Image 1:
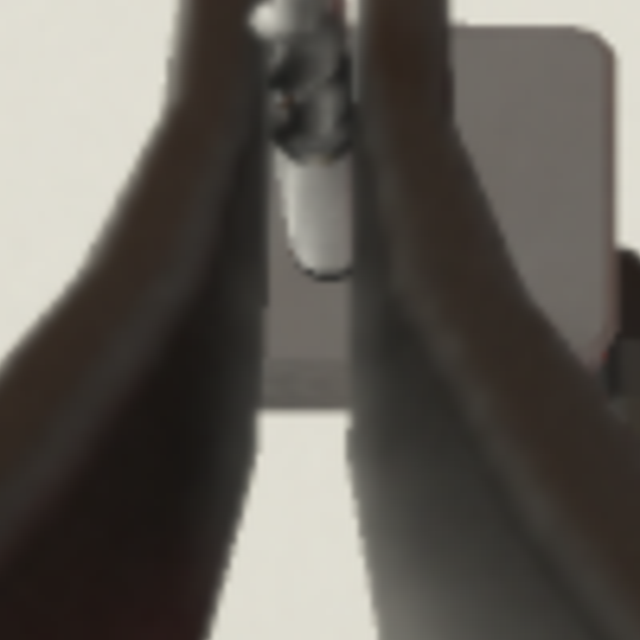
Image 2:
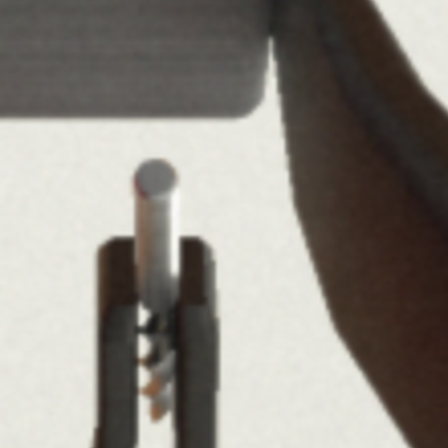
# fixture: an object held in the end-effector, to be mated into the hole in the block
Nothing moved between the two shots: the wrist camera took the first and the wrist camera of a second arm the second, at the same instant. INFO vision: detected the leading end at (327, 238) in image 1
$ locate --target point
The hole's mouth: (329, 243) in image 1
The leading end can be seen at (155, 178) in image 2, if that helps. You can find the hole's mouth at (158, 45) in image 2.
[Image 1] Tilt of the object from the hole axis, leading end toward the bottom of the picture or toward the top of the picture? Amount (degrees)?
0°

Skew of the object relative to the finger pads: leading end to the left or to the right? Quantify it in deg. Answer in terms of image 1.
right, 1°

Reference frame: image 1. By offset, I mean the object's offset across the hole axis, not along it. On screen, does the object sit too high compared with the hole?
No

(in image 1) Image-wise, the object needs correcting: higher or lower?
Higher
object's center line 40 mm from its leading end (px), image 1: (301, 14)
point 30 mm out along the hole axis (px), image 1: (325, 108)
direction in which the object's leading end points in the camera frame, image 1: [0.00, 0.23, 0.97]
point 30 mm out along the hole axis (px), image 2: (153, 223)
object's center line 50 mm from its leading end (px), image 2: (157, 400)
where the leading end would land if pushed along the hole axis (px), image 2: (158, 82)
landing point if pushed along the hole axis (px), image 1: (329, 296)
